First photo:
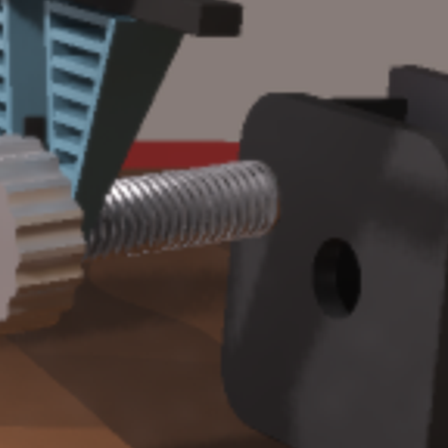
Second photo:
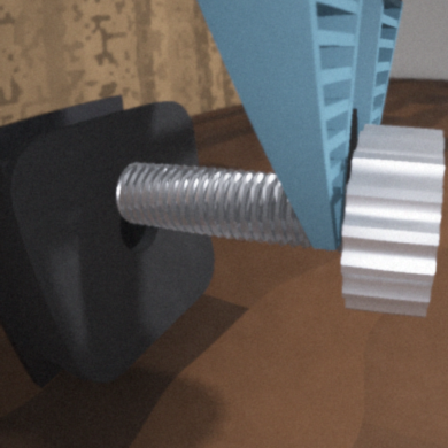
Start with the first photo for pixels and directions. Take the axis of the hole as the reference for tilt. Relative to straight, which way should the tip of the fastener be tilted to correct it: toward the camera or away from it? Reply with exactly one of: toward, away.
toward
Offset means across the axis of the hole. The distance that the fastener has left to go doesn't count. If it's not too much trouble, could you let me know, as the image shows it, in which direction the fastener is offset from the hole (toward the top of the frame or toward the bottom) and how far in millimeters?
Toward the top of the frame, 18 mm
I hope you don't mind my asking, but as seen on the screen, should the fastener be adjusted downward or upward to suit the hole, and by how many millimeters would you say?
Downward, 18 mm
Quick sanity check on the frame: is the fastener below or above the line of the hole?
Above
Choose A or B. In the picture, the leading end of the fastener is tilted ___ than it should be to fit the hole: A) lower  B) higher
B
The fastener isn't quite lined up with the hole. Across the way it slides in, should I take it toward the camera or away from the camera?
toward
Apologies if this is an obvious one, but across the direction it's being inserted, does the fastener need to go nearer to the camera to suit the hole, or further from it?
nearer
